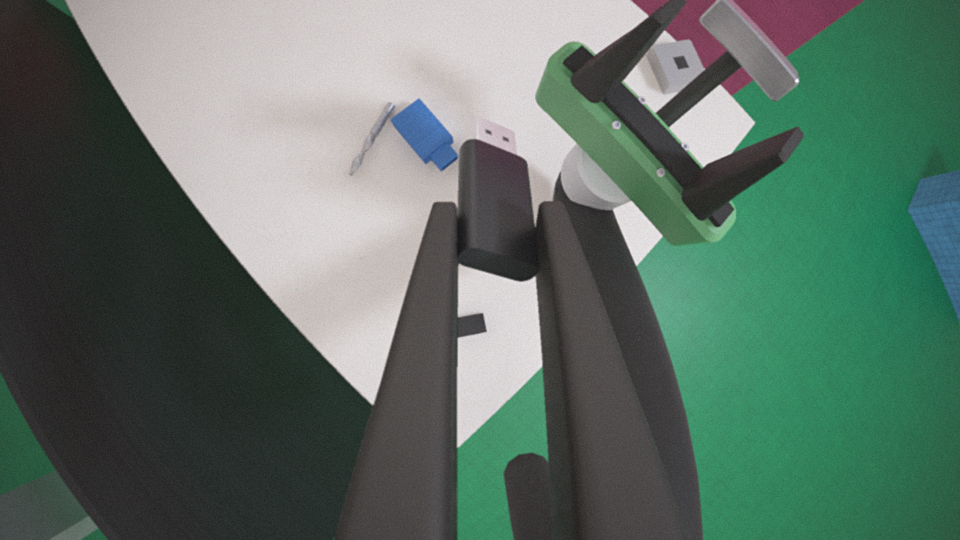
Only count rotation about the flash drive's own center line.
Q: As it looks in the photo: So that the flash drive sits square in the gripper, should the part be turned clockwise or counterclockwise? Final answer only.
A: counterclockwise
